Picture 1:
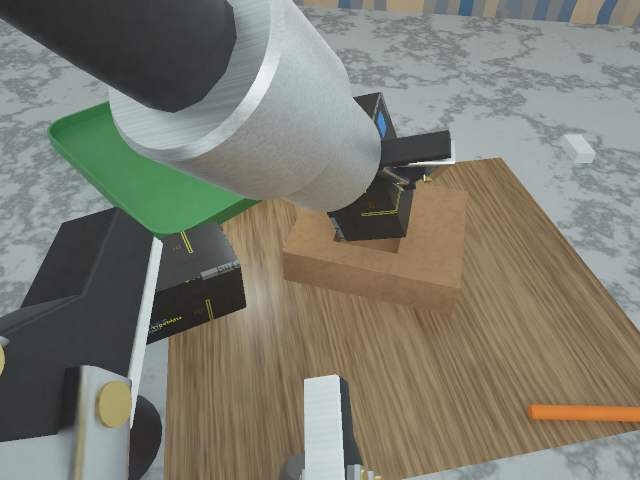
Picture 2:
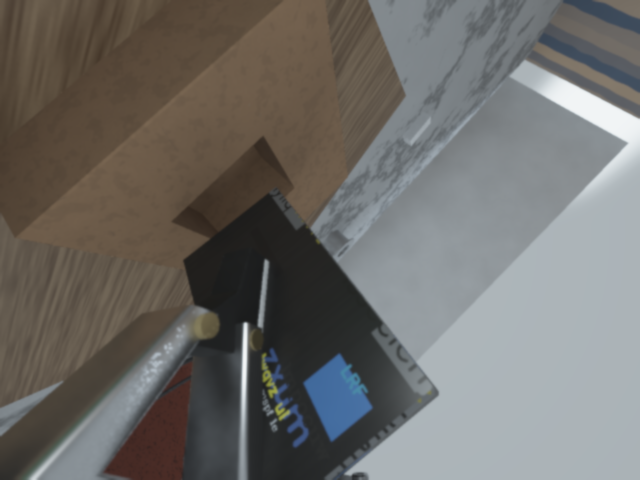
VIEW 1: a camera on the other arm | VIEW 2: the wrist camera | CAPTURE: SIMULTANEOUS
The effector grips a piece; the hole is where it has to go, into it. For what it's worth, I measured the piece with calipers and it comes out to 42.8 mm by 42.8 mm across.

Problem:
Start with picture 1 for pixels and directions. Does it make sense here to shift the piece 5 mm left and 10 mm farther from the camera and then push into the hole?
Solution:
Not yet. Swing the piece's tail end 22° right and 6° farther from the camera, pivoting on its tip. Then make that move, and guide it straight in.
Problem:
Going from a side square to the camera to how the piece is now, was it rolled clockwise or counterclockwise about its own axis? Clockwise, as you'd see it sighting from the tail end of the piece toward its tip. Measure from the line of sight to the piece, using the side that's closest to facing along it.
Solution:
clockwise
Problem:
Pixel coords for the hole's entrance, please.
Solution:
(370, 225)
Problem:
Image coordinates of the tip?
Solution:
(378, 215)
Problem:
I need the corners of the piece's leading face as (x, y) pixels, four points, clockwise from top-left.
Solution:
(355, 196), (413, 190), (405, 237), (343, 241)
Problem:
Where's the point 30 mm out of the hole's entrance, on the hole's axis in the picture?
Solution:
(374, 192)
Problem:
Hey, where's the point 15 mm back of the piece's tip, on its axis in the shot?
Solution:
(372, 199)
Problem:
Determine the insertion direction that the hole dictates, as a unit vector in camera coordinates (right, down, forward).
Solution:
[-0.02, 0.72, 0.69]
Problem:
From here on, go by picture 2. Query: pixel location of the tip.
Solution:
(262, 248)
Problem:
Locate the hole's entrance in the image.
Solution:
(245, 201)
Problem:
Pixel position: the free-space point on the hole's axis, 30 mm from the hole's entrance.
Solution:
(291, 248)
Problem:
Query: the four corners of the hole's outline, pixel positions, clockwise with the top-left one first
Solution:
(170, 221), (263, 135), (294, 187), (232, 248)
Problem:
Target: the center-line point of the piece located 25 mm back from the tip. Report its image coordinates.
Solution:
(286, 291)
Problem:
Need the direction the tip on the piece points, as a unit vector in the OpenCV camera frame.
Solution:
[-0.51, -0.61, 0.61]
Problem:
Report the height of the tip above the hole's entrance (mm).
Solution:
19
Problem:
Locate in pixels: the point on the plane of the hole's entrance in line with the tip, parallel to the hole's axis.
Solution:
(235, 220)
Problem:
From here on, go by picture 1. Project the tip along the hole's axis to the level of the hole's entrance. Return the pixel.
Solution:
(376, 236)
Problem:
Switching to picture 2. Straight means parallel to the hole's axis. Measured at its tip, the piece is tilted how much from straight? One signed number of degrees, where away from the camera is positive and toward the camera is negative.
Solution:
+21°
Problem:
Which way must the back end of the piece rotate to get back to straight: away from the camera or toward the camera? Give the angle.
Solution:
Away from the camera, 21°
